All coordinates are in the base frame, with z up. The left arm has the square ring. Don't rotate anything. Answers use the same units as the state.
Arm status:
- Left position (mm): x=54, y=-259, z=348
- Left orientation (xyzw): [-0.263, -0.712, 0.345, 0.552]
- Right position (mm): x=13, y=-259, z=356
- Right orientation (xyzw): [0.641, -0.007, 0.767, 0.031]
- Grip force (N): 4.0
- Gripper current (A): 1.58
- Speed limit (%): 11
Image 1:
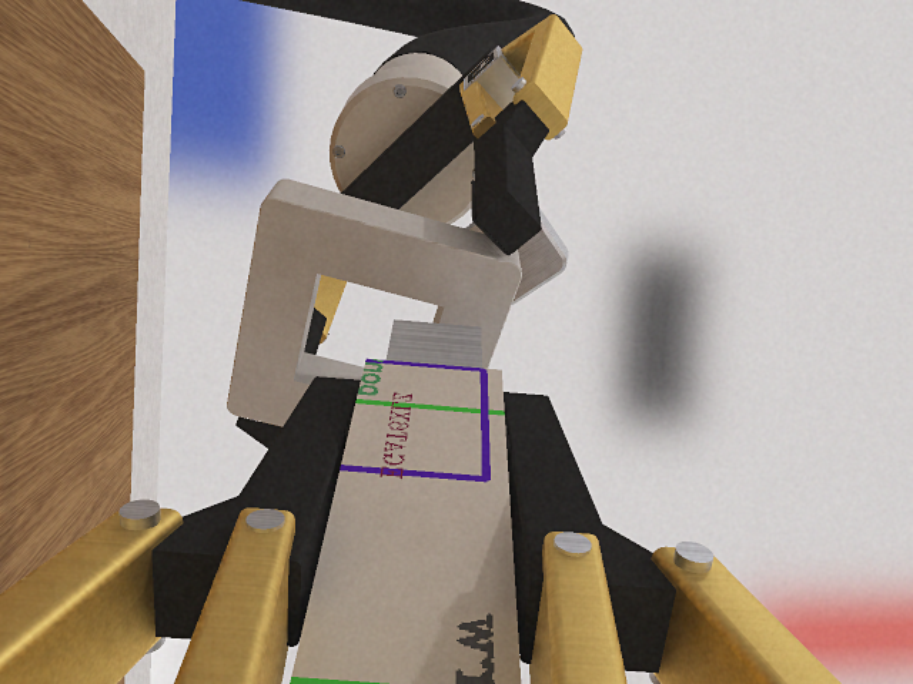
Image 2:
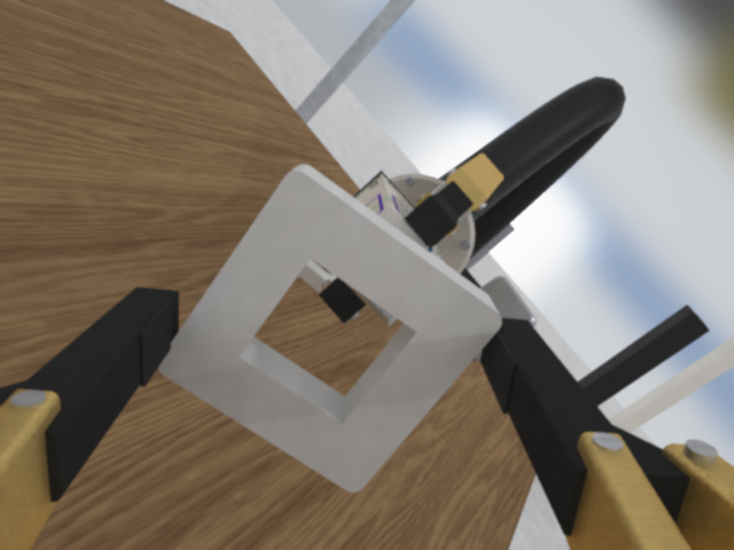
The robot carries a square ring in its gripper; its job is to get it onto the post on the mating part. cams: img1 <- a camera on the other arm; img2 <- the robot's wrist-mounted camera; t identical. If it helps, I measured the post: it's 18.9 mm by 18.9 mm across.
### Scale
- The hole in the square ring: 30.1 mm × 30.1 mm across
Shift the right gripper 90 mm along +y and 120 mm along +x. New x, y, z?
x=133, y=-169, z=356
